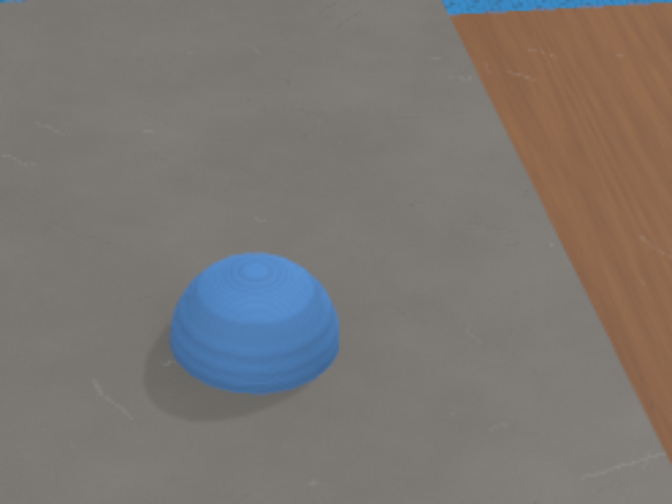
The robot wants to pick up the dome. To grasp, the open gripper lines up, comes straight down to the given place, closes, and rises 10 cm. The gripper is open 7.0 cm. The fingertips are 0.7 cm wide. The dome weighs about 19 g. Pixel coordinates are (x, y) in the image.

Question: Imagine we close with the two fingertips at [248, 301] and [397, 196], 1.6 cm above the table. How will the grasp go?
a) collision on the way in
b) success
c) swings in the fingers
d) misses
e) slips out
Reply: a
